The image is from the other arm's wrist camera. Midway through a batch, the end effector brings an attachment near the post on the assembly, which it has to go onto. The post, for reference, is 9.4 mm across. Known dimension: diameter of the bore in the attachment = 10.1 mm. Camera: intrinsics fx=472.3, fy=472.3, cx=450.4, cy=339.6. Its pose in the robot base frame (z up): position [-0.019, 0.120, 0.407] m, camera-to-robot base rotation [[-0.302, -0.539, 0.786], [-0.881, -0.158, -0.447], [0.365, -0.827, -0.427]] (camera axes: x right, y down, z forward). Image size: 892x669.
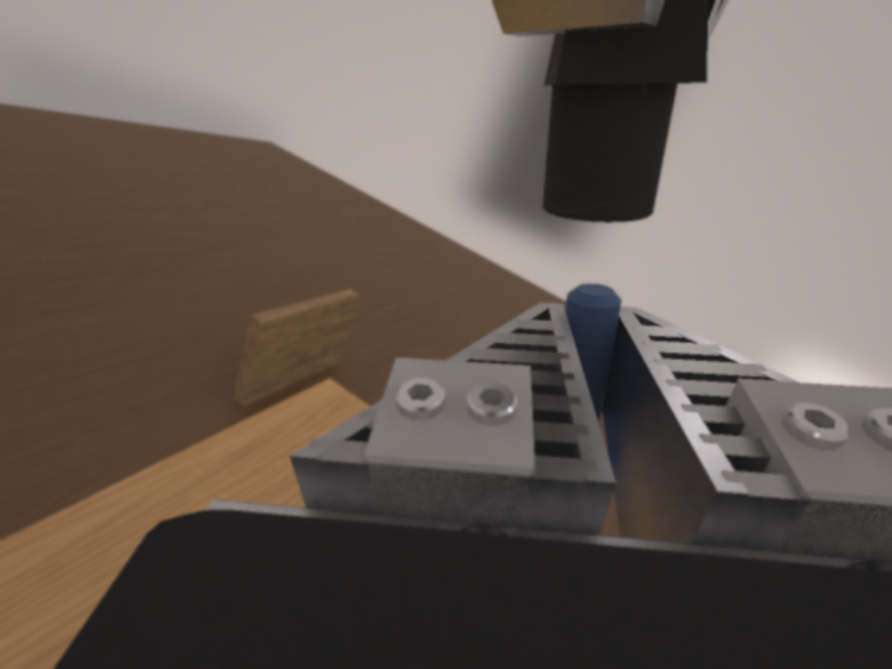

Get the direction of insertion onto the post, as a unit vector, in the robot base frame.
[-0.13, -0.33, -0.93]
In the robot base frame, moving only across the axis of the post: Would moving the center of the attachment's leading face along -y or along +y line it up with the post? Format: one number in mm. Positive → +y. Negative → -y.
-2.4
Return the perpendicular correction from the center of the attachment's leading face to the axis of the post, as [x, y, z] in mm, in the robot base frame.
[0.5, -2.4, 0.8]
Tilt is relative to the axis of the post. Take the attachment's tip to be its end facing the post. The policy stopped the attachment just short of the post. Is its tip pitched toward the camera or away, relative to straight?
Its tip is pitched away from the camera.
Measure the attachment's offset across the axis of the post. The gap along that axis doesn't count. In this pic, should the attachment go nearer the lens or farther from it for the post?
Farther
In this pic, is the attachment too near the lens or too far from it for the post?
Too near
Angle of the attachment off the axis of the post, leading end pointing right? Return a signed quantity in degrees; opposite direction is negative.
1
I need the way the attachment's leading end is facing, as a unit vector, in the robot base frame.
[-0.11, -0.35, -0.93]
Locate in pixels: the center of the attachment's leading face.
(596, 210)
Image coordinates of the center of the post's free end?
(595, 289)
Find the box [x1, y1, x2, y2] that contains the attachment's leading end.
[542, 199, 652, 223]
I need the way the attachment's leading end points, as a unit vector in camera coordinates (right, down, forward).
[0.01, 0.89, 0.47]
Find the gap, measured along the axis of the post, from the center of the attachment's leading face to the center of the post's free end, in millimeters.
13.8 mm
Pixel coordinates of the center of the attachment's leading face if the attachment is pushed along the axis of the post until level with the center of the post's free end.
(584, 291)
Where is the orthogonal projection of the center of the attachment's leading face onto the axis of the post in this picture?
(607, 208)
